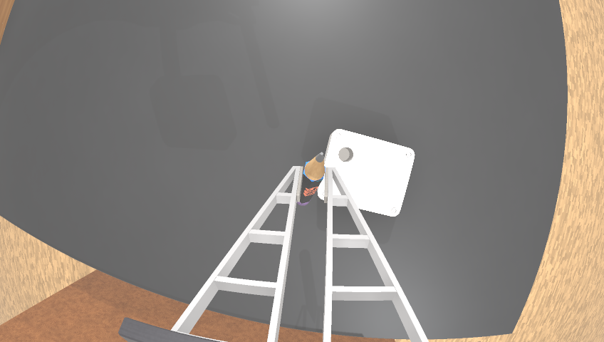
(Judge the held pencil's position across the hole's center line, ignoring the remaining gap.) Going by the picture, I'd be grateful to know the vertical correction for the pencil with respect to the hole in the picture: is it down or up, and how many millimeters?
Up, 32.1 mm
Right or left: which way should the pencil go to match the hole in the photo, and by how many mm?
Right, 35.2 mm
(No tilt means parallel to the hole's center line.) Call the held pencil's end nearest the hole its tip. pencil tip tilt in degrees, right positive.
-6
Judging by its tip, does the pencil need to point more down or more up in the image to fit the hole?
up
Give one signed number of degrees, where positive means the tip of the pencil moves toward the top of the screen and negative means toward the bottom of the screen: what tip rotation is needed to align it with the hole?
19
